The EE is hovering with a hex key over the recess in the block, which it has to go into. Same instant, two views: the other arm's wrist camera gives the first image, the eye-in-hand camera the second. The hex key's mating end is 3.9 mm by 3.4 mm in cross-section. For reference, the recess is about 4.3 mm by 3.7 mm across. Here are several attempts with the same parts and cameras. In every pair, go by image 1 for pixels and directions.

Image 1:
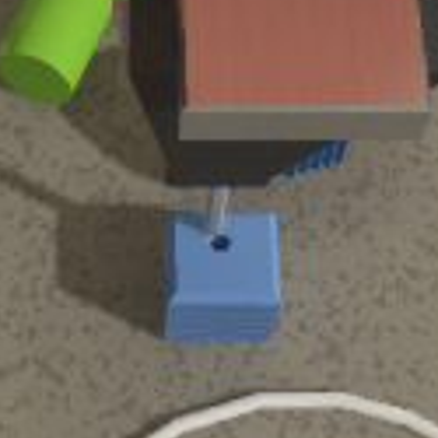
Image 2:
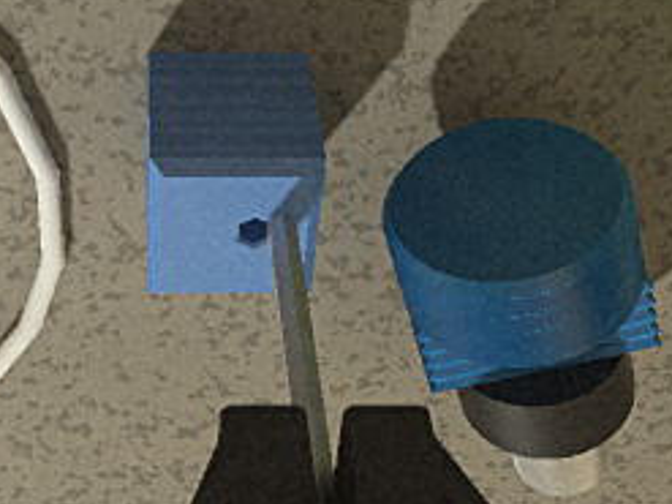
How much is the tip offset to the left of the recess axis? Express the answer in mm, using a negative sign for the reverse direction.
2.0
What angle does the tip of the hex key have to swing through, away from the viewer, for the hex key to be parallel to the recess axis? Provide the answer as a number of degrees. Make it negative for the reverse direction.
0
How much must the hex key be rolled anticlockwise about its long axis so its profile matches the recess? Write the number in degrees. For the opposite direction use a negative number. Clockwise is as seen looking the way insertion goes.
0
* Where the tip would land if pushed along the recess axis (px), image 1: [212, 228]

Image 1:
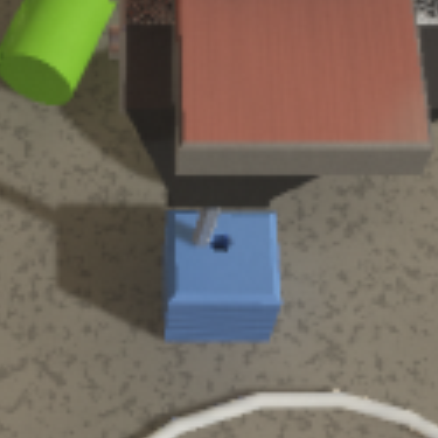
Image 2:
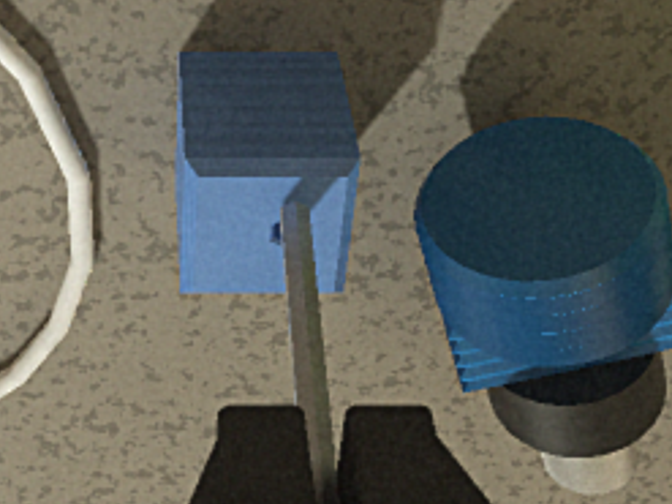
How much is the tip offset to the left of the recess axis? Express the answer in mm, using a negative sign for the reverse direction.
3.8
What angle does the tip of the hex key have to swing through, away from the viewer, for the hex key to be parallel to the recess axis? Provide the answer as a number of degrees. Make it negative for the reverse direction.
-1
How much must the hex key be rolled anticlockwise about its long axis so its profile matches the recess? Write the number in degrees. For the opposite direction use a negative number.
0
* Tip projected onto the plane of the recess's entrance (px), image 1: [200, 240]

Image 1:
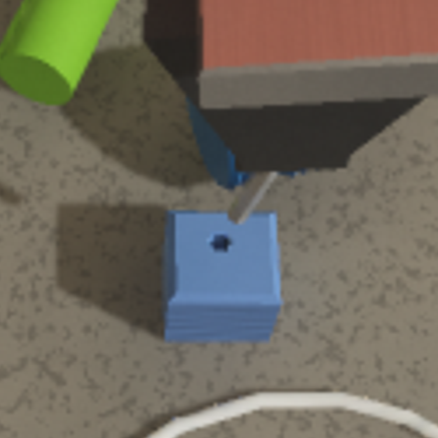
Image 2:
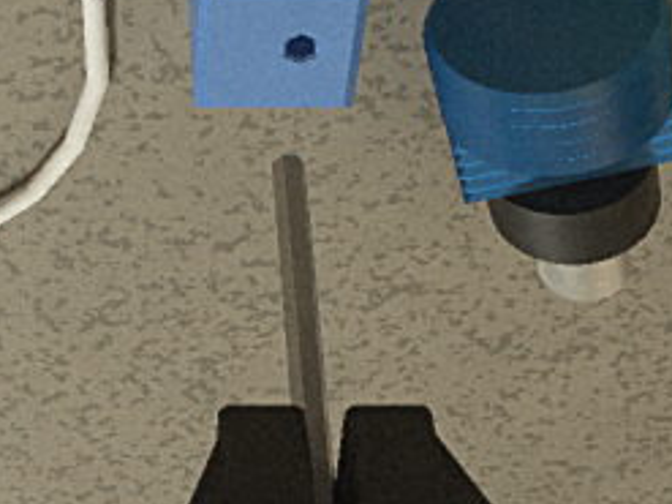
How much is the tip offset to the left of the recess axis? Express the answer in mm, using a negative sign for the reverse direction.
-2.2
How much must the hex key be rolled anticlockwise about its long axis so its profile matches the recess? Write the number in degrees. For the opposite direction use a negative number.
-23
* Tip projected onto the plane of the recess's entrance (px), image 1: [228, 255]

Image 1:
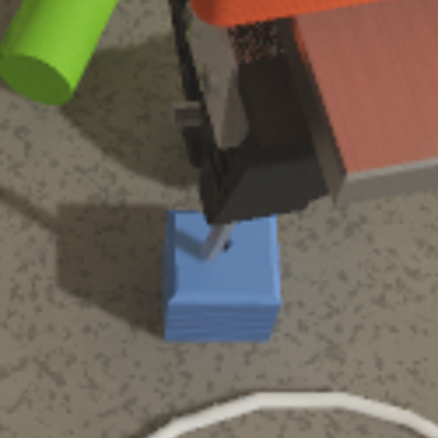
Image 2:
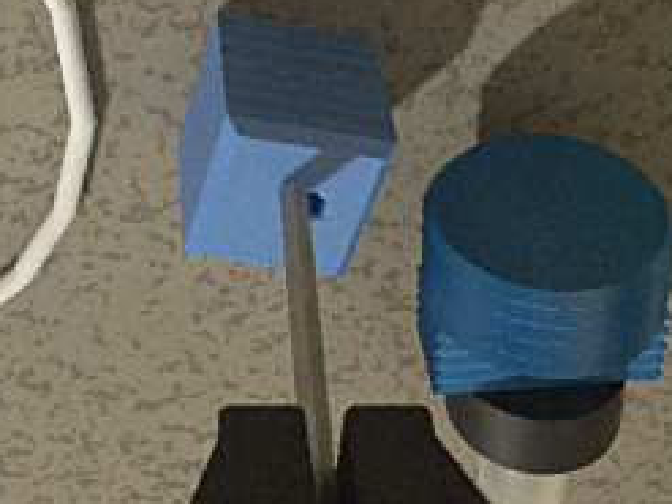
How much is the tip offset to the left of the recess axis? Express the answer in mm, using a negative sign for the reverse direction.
1.8
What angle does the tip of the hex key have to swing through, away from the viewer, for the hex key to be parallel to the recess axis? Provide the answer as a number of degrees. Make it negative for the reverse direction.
2
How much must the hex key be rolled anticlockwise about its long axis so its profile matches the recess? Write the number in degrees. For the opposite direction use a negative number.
-12
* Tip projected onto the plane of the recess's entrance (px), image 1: [208, 255]
